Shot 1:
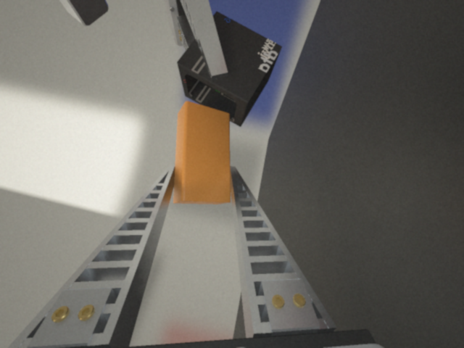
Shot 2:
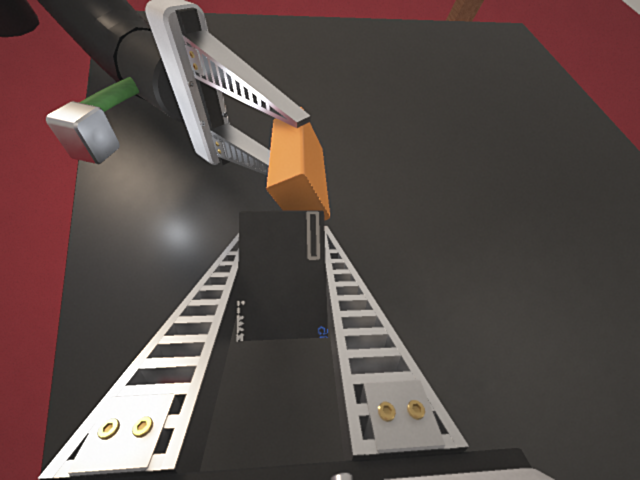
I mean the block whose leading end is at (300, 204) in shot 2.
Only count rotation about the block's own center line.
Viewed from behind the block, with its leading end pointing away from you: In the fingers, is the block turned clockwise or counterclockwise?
clockwise
